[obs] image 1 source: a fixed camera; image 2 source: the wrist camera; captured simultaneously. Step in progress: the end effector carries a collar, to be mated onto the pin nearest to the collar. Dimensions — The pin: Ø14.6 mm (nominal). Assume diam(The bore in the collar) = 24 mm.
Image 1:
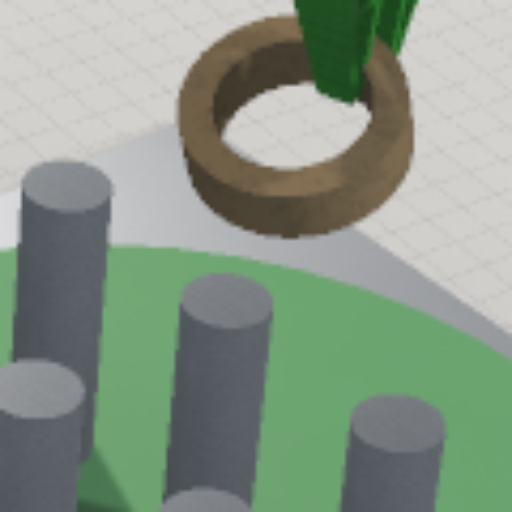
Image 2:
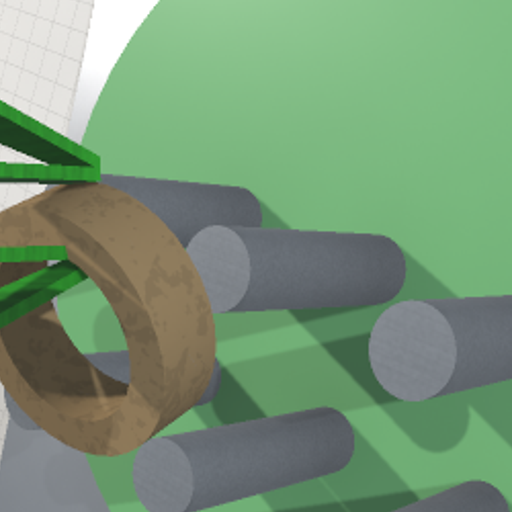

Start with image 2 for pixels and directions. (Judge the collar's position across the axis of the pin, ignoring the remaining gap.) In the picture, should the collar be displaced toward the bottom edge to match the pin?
No

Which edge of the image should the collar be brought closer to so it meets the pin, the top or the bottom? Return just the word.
top

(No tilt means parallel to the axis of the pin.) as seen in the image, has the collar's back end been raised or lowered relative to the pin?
it's been lowered.

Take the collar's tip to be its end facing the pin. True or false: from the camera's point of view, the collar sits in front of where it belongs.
True

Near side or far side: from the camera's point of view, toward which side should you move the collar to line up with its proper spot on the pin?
Far side
